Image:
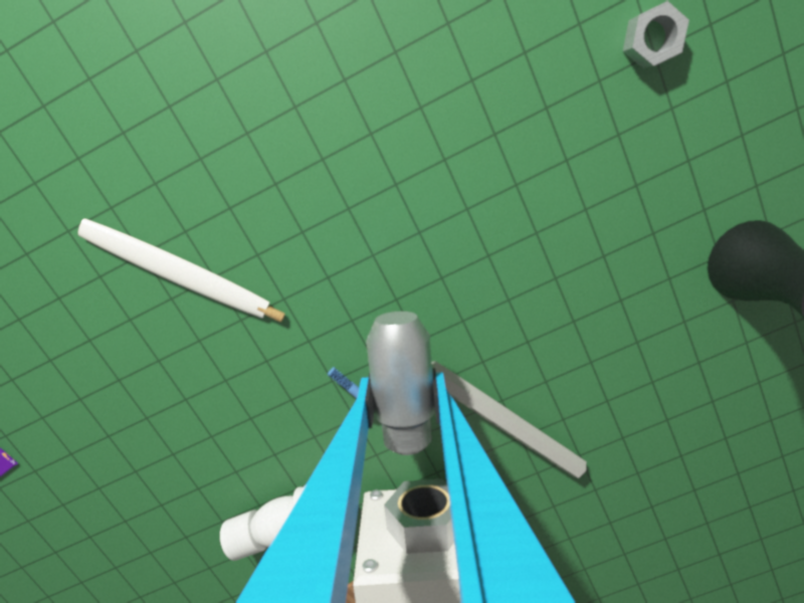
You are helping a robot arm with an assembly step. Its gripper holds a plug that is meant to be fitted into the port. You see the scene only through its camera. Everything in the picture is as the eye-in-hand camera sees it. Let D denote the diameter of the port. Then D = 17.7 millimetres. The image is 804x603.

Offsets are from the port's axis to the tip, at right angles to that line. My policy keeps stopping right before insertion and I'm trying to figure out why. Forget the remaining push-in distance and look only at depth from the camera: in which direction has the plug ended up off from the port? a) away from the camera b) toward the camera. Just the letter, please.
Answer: b
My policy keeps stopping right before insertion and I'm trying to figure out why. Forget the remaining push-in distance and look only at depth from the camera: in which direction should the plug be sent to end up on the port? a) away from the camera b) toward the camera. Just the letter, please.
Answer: a
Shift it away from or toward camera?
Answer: Away
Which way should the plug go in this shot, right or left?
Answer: It should go right.
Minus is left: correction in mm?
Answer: 4.0 mm
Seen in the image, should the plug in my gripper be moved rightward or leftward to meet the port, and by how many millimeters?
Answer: Rightward, 4.0 mm
